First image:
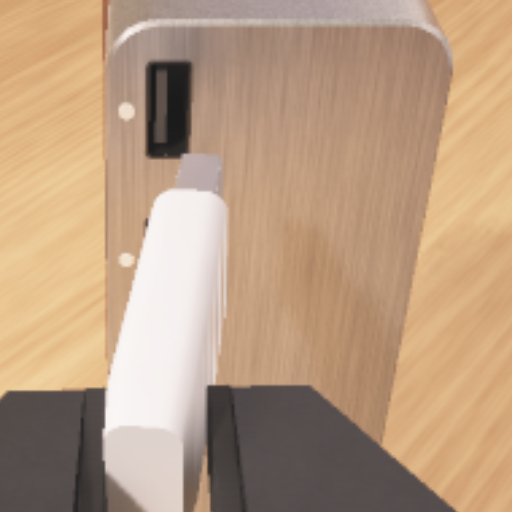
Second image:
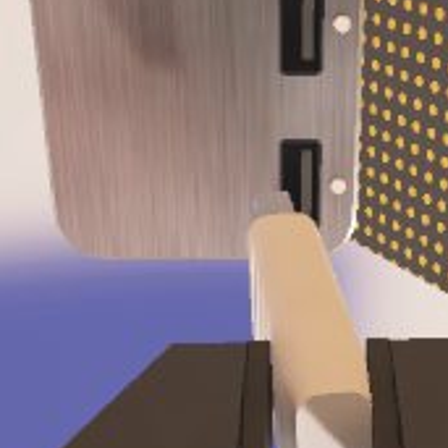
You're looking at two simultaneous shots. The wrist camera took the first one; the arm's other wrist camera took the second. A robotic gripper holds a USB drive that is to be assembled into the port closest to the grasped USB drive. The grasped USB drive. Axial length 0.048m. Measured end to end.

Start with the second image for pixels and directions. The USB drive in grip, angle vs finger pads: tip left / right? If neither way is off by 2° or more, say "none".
left
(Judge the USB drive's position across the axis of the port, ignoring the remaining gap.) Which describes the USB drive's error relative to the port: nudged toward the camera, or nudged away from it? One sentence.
It's nudged toward the camera.
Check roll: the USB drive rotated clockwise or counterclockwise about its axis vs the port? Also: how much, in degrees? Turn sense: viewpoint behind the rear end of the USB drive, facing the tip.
counterclockwise, 2°
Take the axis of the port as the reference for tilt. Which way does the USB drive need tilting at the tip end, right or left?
Right
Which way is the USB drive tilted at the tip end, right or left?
Left
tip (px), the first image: [201, 201]
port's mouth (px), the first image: [168, 110]
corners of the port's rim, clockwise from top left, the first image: [149, 63], [189, 63], [186, 155], [148, 155]
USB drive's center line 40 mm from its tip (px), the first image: [156, 429]
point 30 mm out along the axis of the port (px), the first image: [173, 237]
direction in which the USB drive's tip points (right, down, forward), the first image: [0.16, -0.65, 0.74]
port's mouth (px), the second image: [300, 185]
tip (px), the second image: [271, 237]
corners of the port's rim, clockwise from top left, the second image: [282, 142], [318, 142], [317, 227], [282, 226]
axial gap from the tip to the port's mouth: 20 mm
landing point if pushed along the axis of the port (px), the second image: [274, 177]
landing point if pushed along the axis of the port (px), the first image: [195, 119]
